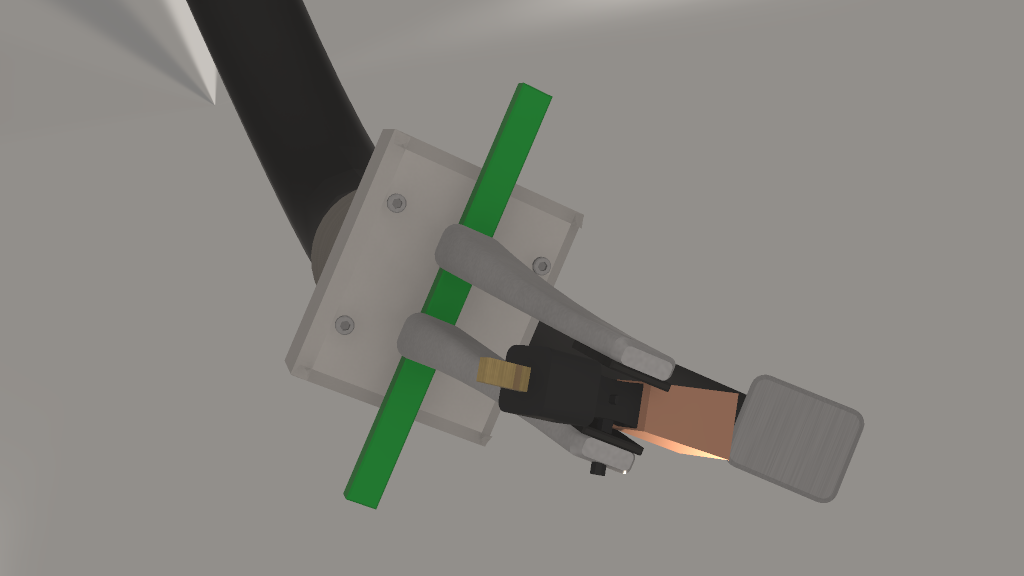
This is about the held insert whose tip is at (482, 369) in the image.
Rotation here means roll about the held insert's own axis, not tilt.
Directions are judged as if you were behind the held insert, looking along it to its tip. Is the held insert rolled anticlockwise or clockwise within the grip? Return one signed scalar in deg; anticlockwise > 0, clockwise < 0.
-16
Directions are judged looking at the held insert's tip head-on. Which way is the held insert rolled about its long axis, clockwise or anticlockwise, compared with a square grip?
Anticlockwise
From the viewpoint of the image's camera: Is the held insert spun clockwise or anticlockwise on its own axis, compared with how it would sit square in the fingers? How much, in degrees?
16° anticlockwise
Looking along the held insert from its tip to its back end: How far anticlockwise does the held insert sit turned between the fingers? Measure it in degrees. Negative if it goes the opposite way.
+16
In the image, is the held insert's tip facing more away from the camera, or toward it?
Toward
